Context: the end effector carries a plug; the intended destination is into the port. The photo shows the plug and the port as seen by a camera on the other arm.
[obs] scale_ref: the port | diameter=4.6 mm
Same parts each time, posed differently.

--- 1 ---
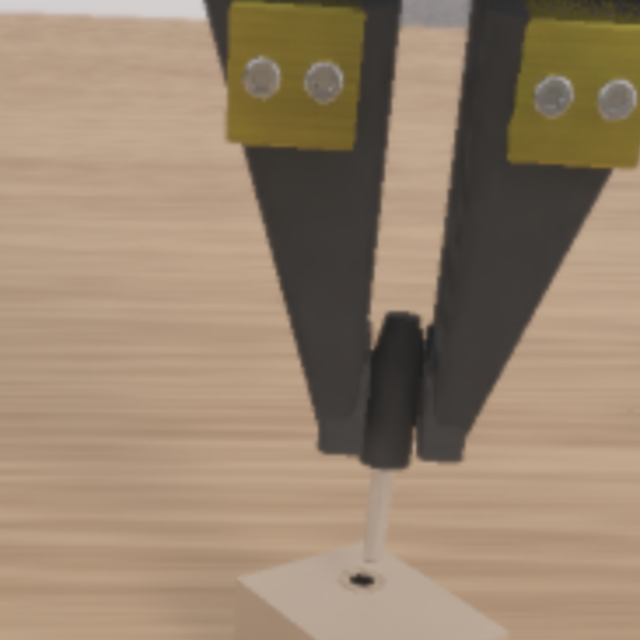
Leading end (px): (371,560)
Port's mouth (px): (361,580)
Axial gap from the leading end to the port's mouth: 4.8 mm

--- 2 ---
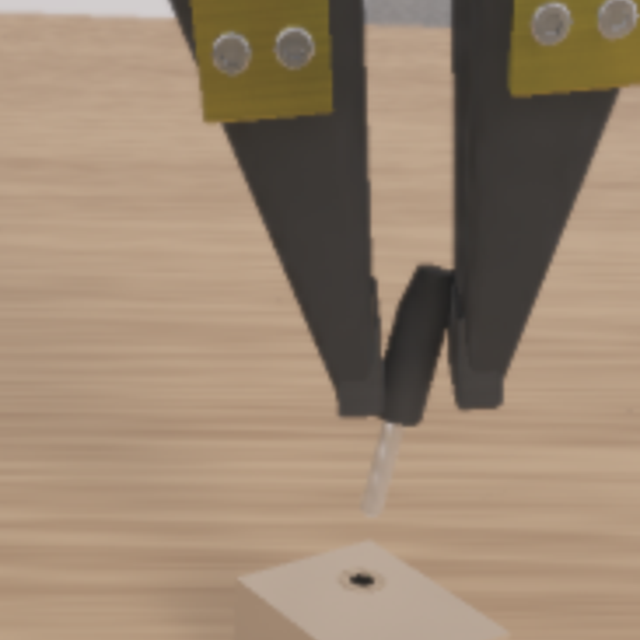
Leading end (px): (369,513)
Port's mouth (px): (361,580)
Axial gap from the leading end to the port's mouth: 12.4 mm

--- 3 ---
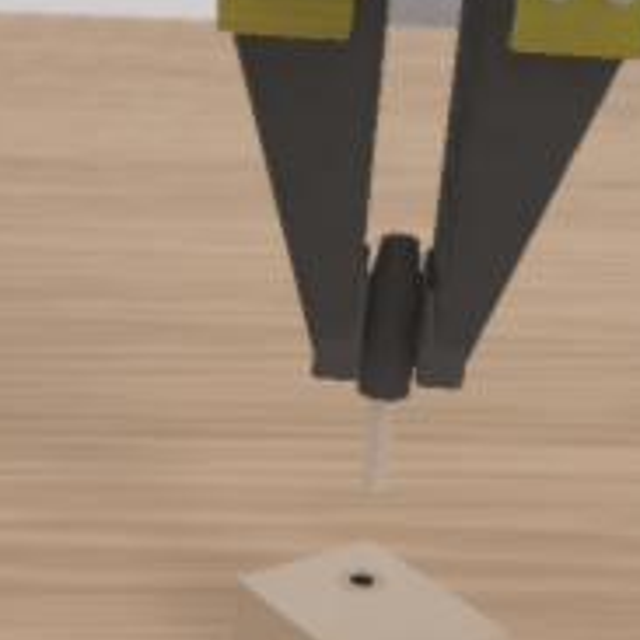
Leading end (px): (371,491)
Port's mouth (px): (361,580)
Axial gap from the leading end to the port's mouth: 17.5 mm

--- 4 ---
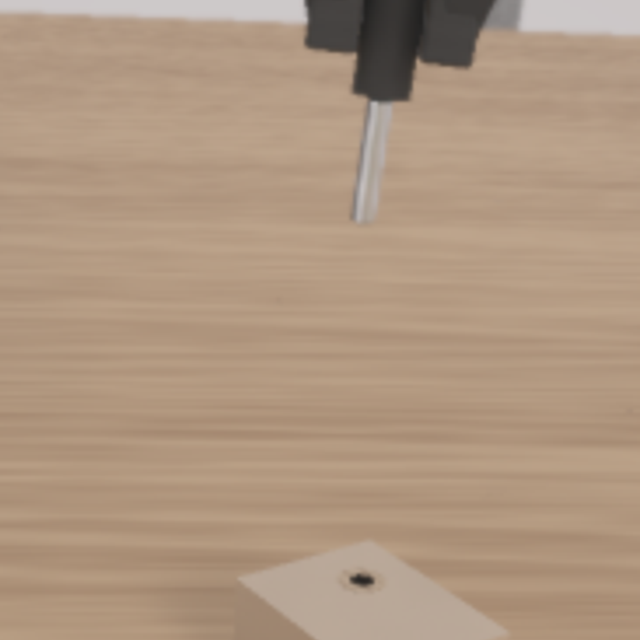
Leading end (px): (362,224)
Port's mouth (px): (361,580)
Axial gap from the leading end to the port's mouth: 61.5 mm

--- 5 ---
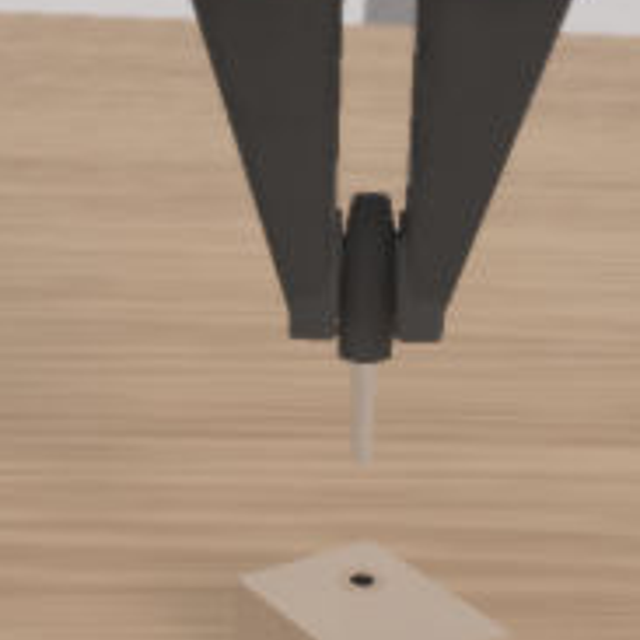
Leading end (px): (360,461)
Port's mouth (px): (361,580)
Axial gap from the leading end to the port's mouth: 23.2 mm

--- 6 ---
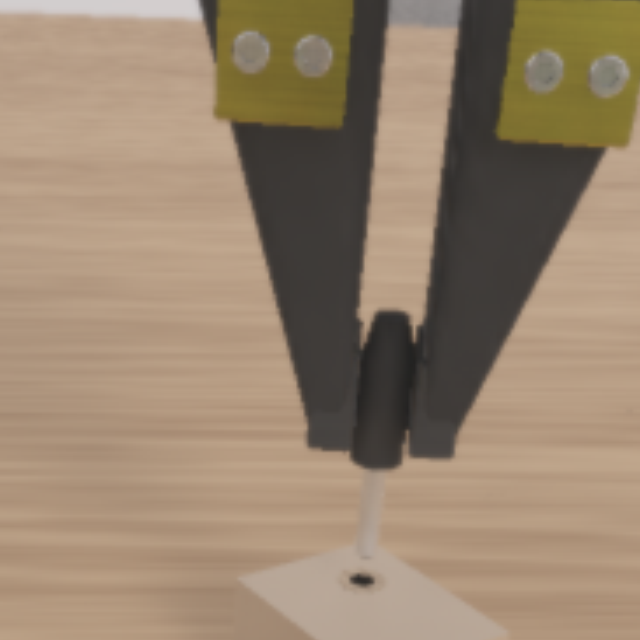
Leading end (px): (365,554)
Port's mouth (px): (361,580)
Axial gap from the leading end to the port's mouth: 6.1 mm
